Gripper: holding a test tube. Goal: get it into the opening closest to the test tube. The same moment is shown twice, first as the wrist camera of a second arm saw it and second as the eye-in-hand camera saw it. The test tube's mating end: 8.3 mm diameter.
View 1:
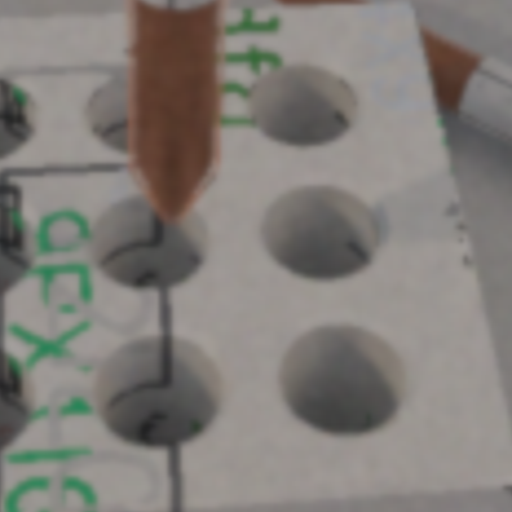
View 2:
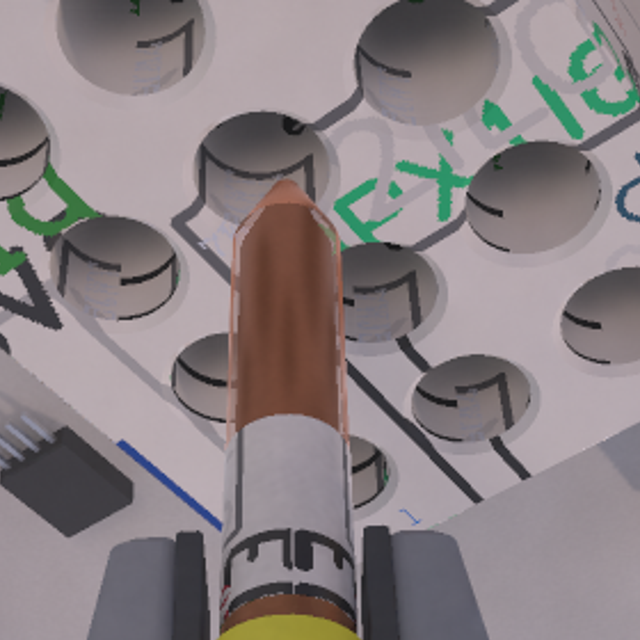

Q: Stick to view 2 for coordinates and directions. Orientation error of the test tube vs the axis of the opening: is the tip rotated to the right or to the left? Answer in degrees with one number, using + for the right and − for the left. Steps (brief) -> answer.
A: Tip at (286, 189)
30 mm back along its center line: (287, 456)
If it were straight, that would be at (296, 455)
The difference has a component of 8.5 px to the left
At about 14.92 px/mm, that's 8.5 / 14.92 = 0.6 mm
Its rear end leans asin(0.6 / 30) = 1° that way, so its tip points to the right
Answer: 1
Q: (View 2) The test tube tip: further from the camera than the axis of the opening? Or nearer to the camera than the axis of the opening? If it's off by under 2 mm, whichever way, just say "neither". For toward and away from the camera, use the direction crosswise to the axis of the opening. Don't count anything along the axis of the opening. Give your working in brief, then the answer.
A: View 2: tip at (286, 189), opening at (261, 178)
View 1: tip at (172, 216), opening at (149, 234)
Let g be the gap along the axis, d the offset away from view 2's camera, and s the offset to the right in view 2
s ≈ 2.0 mm
In view 2 it looks 1.0 mm out along the axis: 0.57 g + 0.82 d - 0.01 s = 1.0
In view 1 it looks 2.1 mm across the axis (right is positive): -0.83 d - 0.56 s = 2.1
Solving: g = 7.4 mm, d = -3.9 mm
Answer: nearer
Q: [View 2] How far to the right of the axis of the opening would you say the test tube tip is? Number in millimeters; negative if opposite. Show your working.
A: Tip at (286, 189), opening at (261, 178)
Gap along the axis ≈ 7.3 mm
Pushed straight in, it lands at (284, 137)
Its miss has a component of 23.4 px to the right
Scale that way ≈ 11.94 px/mm
Offset = 23.4 / 11.94 = 2.0 mm
Answer: 2.0
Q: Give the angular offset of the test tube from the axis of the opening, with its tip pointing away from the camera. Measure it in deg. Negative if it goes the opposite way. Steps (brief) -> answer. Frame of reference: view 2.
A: If it were straight, the test tube would be seen about 35° from end-on
It's seen about 35° from end-on
Its rear end leans 35 - 35 = 0°
Answer: 0
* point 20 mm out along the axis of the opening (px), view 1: (149, 92)
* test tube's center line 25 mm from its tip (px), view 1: (176, 20)
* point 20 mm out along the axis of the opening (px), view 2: (264, 332)
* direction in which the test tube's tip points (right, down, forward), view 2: [0.00, -0.76, 0.65]
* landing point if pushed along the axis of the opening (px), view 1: (172, 265)
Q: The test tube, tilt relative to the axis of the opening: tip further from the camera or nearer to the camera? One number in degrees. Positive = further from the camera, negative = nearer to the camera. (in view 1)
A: -1
